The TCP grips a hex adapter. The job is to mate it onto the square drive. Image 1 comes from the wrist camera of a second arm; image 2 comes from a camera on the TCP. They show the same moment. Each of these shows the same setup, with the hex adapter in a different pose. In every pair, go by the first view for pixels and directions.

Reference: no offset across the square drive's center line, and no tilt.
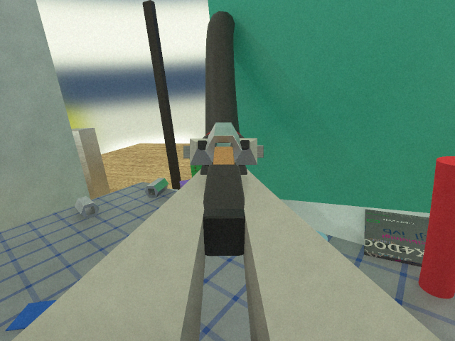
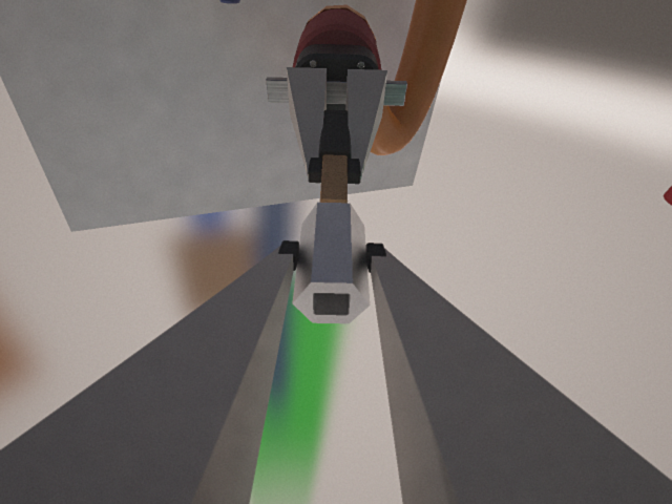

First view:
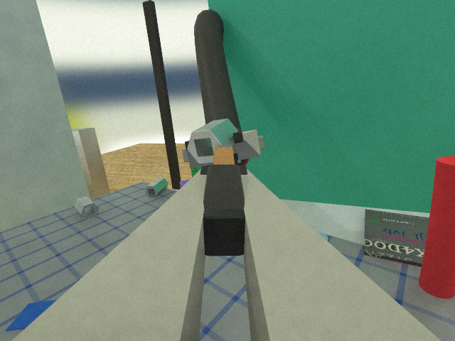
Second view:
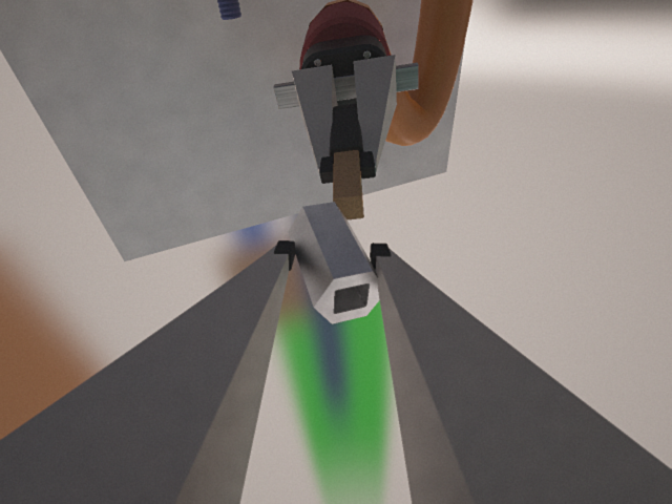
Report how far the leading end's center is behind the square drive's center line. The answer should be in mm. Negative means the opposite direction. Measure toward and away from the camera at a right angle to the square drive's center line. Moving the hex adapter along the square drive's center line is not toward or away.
-3
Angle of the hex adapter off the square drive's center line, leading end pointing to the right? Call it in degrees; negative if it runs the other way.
-18.2
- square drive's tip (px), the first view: (223, 155)
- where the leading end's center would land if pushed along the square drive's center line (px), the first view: (203, 149)
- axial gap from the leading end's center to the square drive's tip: 4 mm

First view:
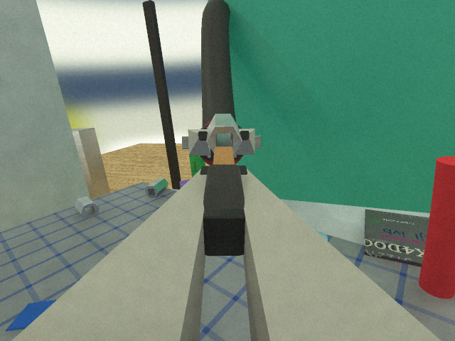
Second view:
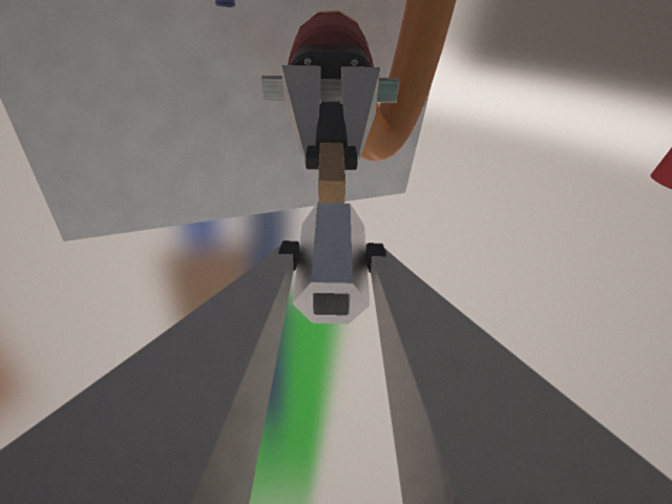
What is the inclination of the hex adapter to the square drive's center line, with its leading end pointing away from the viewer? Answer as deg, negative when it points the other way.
2.3
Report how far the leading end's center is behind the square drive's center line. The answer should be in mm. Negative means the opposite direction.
-5
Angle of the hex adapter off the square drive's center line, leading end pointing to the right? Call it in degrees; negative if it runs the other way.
1.4
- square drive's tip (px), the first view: (223, 155)
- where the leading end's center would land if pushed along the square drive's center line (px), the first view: (224, 148)
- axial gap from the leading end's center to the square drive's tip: 17 mm

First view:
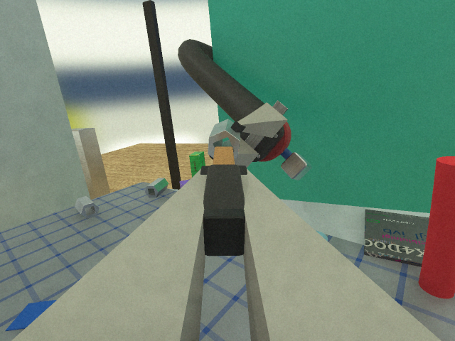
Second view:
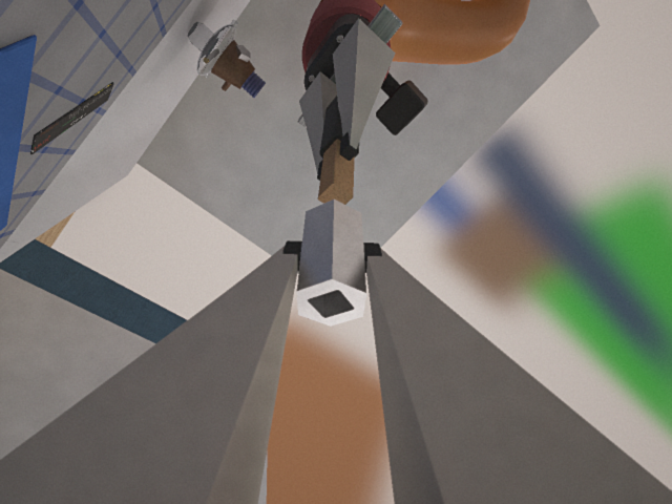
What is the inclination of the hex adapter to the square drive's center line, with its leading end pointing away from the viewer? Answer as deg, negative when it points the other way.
0.2
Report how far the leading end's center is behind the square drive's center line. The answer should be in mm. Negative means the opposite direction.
0
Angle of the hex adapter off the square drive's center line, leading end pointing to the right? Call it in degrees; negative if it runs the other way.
-3.9
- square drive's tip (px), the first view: (223, 155)
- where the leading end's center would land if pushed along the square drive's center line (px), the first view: (223, 155)
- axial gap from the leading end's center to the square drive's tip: 18 mm
